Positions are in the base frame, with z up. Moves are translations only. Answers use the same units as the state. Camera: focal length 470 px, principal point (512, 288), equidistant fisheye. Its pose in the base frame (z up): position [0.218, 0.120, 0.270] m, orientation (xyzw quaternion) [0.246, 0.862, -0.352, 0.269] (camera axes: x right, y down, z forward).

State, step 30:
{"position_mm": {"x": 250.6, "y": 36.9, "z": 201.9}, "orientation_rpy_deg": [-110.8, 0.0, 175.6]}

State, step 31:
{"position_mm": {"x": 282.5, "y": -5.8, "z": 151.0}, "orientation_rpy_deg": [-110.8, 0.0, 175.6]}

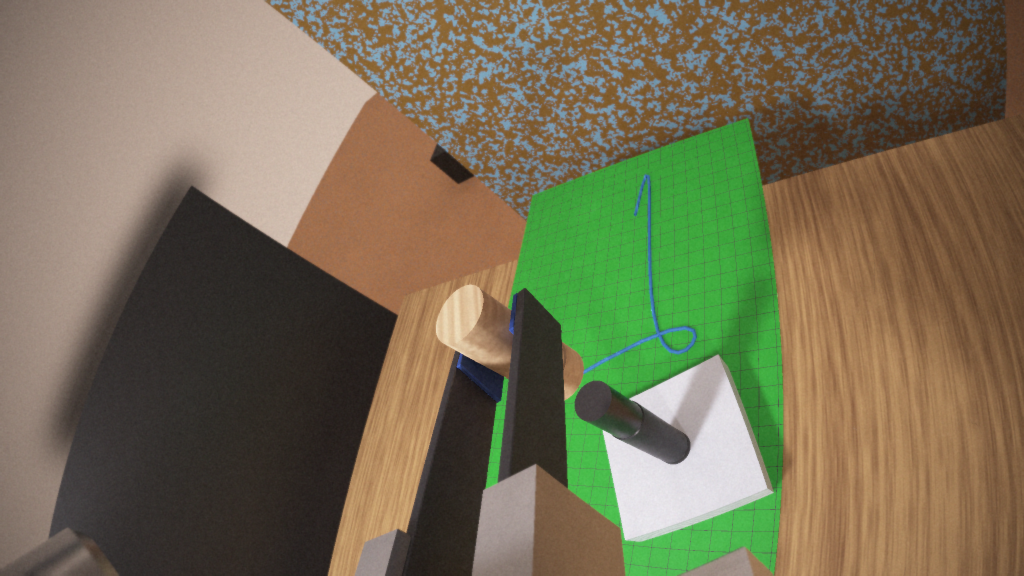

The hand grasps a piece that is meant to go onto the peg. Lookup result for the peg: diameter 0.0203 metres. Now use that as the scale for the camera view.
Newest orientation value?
[-110.8, 0.0, 175.6]
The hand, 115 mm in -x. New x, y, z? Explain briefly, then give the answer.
Now at {"x": 282.5, "y": -5.8, "z": 151.0}
Move by {"x": -115.0, "y": 0.0, "z": 0.0}
x: 282.5 - 115.0 = 167.5
y: -5.8 + 0.0 = -5.8
z: 151.0 + 0.0 = 151.0
So: {"x": 167.5, "y": -5.8, "z": 151.0}
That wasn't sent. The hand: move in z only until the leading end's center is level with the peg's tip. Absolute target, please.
{"x": 282.5, "y": -5.8, "z": 122.6}
